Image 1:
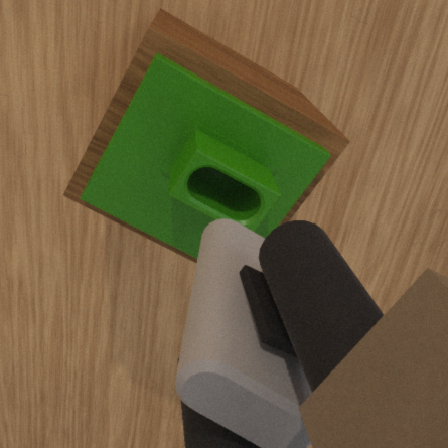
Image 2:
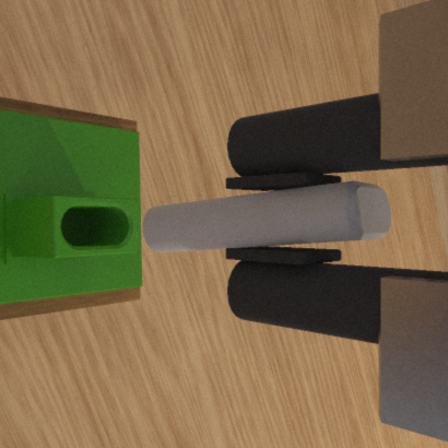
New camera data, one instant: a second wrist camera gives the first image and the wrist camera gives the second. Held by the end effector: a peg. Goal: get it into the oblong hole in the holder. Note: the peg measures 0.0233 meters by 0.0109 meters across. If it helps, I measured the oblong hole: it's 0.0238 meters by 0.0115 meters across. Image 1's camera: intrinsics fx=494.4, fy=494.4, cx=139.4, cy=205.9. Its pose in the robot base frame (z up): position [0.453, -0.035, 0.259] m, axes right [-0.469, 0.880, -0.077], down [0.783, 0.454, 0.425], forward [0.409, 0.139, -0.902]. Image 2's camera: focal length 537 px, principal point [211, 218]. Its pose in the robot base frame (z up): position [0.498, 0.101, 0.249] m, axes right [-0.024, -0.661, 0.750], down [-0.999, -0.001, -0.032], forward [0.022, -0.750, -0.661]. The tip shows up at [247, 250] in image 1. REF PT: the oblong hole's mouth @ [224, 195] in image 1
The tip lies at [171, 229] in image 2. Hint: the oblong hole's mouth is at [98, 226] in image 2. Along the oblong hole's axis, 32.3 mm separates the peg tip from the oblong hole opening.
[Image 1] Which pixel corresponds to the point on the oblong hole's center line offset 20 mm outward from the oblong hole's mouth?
[230, 226]

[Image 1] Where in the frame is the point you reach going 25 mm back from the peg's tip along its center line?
[246, 313]

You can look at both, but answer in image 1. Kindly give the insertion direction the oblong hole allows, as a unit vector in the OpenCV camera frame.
[0.08, -0.43, 0.90]

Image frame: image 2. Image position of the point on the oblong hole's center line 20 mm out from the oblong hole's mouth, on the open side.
[145, 224]

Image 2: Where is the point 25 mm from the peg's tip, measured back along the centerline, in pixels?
[260, 221]

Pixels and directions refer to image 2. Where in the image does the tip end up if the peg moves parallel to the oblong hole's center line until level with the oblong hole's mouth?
[91, 231]

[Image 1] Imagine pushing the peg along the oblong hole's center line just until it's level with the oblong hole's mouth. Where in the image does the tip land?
[234, 195]

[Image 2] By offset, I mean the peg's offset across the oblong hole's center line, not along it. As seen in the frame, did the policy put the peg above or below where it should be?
Below

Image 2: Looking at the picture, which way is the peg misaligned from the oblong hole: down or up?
Down

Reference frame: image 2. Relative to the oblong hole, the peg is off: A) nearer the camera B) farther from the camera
A

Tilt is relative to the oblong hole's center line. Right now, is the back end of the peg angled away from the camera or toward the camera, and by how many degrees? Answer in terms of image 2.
Away from the camera, 6 degrees

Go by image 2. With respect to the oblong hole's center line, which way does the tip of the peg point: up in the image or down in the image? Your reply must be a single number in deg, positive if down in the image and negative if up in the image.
+3
